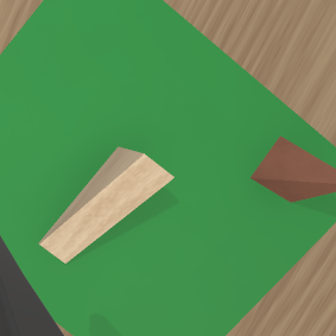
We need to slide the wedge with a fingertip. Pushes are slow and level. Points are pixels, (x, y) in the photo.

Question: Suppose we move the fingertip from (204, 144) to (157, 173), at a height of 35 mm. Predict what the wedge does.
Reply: It slides along with almost no turn.
